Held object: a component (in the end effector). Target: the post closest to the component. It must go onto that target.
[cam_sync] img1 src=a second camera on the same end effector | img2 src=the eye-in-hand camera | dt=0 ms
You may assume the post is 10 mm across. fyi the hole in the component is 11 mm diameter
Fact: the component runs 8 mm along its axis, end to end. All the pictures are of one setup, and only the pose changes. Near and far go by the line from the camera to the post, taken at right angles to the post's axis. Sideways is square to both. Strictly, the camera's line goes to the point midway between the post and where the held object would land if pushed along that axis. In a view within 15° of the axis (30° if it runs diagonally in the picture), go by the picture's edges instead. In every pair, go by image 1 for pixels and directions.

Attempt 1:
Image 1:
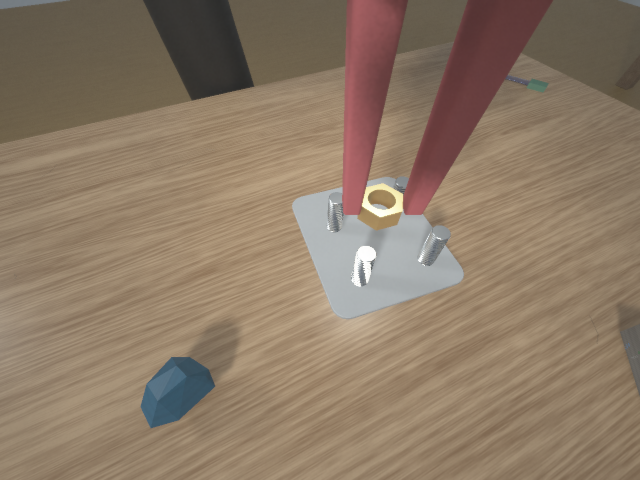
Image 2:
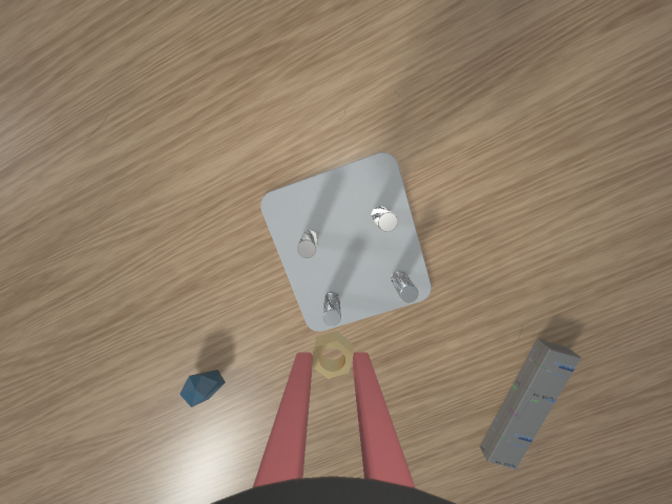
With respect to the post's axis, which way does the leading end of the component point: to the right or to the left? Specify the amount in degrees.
0°
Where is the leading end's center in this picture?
(377, 213)

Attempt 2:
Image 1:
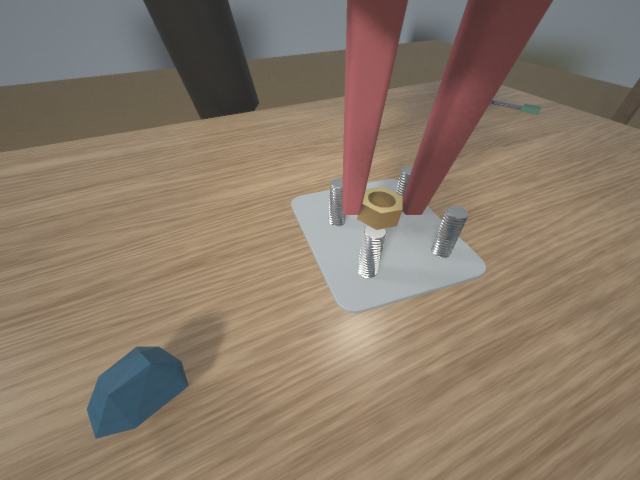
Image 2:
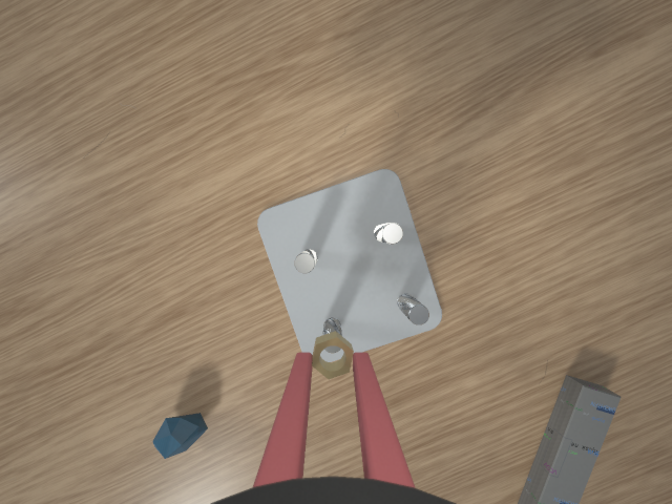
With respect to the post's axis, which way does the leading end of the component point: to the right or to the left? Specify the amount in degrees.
Left, 3°
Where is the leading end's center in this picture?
(377, 216)

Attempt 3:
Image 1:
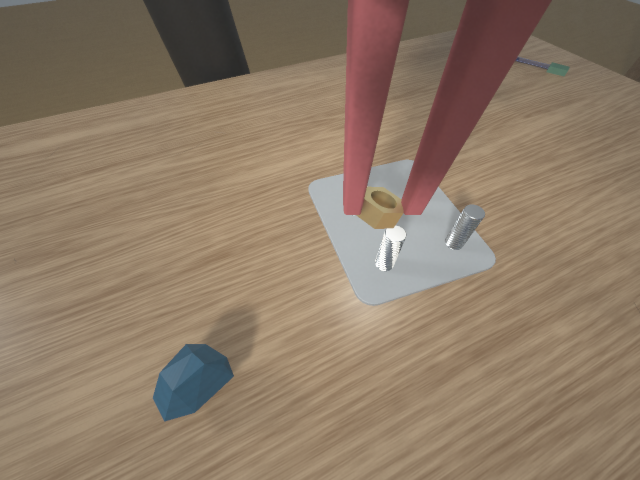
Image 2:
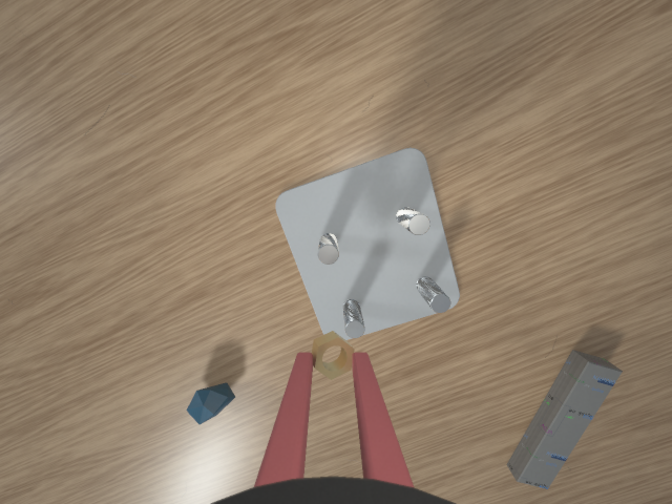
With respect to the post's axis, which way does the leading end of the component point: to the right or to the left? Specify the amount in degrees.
Left, 12°
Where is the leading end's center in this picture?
(374, 215)

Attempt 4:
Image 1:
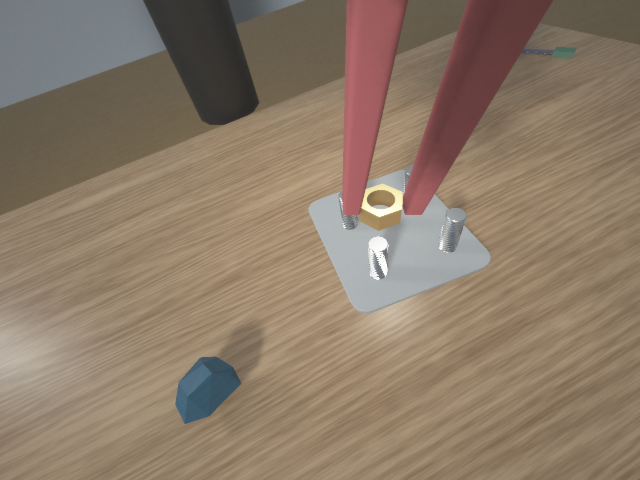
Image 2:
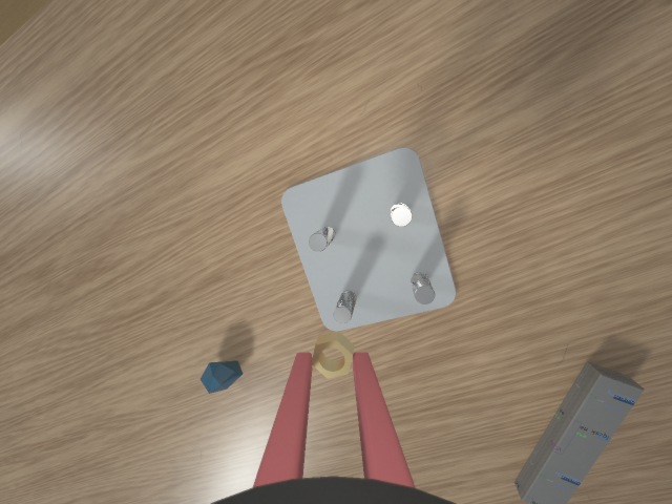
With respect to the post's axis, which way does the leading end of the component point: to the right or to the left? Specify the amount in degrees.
Left, 2°
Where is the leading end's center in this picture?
(380, 214)

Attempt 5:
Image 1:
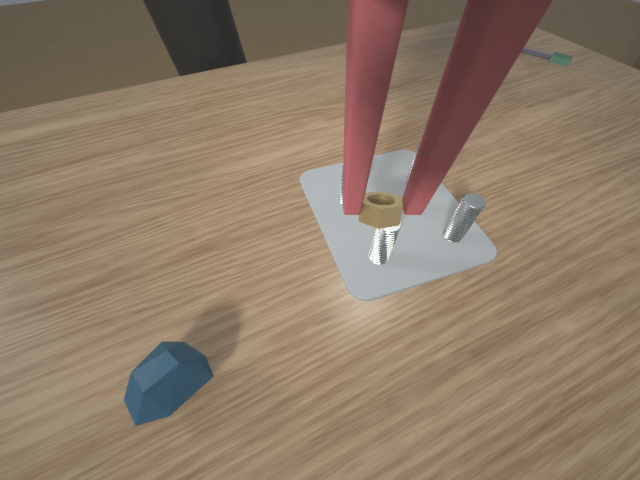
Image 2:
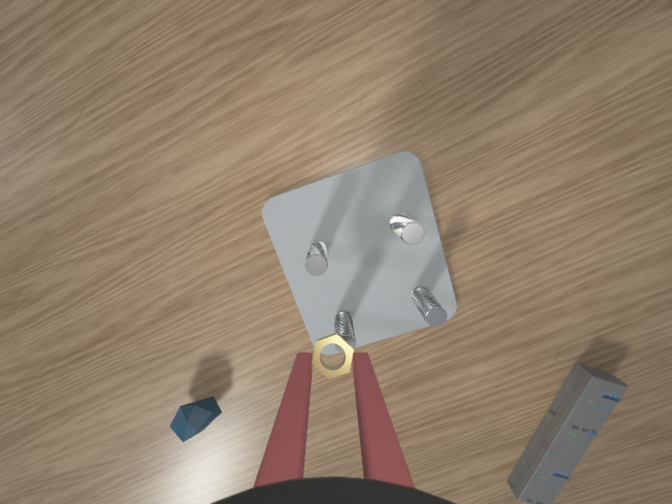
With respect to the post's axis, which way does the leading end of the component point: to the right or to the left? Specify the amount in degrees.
Right, 8°
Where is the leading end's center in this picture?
(378, 218)
